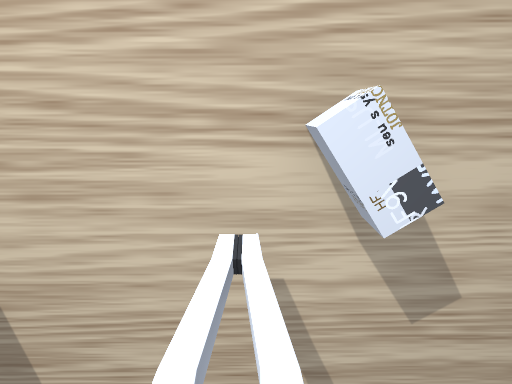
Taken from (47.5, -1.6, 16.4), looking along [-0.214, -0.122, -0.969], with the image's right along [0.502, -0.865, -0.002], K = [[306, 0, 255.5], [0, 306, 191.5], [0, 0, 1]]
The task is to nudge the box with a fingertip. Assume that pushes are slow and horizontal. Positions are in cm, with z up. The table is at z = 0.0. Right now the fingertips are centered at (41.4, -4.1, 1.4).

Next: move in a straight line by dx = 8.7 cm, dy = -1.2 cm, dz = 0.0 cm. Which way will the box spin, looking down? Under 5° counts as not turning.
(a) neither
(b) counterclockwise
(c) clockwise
c

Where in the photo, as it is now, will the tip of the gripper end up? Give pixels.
(351, 106)

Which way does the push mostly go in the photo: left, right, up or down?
up

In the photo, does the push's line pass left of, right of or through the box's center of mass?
Left of it

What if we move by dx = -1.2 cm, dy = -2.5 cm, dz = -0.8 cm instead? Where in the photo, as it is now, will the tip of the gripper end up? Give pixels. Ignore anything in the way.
(267, 273)

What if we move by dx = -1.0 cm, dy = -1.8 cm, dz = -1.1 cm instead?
(259, 262)
